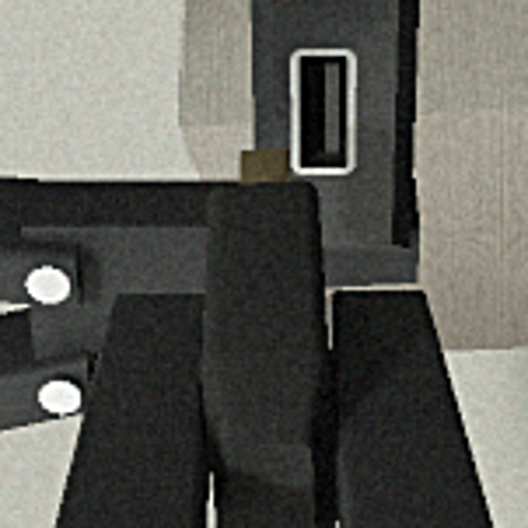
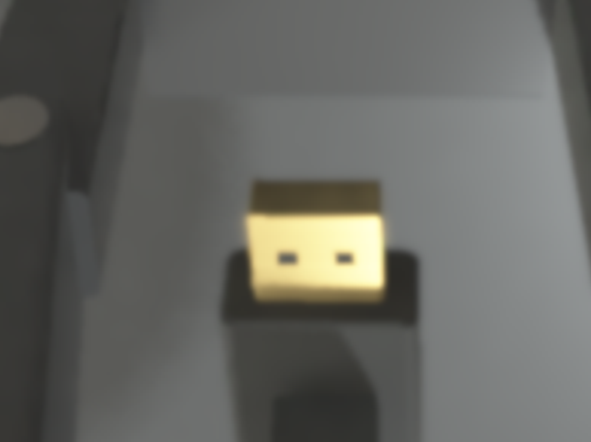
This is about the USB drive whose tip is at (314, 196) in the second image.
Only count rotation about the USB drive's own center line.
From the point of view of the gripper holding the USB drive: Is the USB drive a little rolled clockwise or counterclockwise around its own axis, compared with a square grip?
Counterclockwise

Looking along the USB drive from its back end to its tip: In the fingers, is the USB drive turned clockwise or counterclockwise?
Counterclockwise

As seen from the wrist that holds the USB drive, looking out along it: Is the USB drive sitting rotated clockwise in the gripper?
No
